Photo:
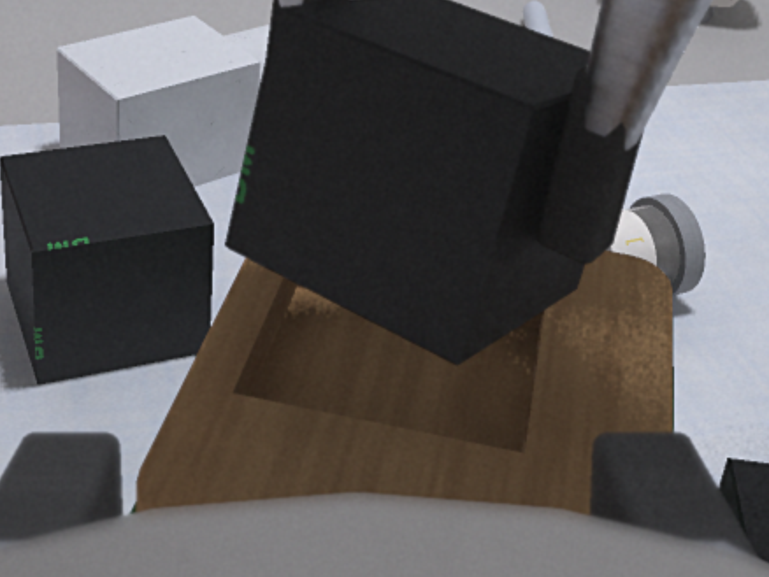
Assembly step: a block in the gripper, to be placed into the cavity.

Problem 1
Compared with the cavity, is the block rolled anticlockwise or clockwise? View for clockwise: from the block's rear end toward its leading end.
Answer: clockwise

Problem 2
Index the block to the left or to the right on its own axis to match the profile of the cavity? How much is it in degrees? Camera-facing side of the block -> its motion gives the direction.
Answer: right, 22.9°

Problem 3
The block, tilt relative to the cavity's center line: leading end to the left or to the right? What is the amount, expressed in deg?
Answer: left, 7.4°

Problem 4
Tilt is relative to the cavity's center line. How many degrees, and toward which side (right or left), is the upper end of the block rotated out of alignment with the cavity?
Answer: 7.4° to the right

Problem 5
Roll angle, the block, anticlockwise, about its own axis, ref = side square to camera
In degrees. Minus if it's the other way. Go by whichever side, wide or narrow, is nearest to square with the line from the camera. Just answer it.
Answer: -24.6

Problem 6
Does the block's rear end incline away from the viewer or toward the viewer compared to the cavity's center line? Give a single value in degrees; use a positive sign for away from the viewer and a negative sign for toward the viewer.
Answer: +11.7

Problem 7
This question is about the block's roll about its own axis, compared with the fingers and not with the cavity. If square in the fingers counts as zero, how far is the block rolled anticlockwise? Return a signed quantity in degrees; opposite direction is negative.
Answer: 0.0

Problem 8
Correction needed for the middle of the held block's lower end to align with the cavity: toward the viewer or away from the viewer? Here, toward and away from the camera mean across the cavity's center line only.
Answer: away

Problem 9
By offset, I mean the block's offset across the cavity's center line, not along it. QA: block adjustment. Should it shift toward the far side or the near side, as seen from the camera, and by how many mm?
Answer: Far side, 4.5 mm

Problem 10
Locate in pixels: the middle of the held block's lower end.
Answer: (406, 271)

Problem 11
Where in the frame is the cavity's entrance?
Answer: (402, 332)

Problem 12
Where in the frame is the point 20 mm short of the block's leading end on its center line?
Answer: (440, 145)

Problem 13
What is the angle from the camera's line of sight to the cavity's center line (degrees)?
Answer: 52.0°

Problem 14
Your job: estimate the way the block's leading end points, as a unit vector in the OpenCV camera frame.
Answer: [-0.23, 0.92, 0.31]

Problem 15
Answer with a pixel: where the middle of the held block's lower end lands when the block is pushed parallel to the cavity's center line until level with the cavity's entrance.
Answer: (396, 350)
